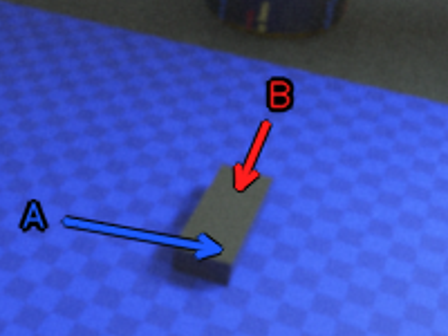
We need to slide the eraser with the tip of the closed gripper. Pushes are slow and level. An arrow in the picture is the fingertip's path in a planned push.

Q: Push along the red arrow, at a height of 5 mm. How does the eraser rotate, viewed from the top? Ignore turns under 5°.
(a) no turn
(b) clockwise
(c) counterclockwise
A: a

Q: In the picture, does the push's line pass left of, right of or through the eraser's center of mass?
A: Through it

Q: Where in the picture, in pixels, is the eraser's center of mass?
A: (224, 221)
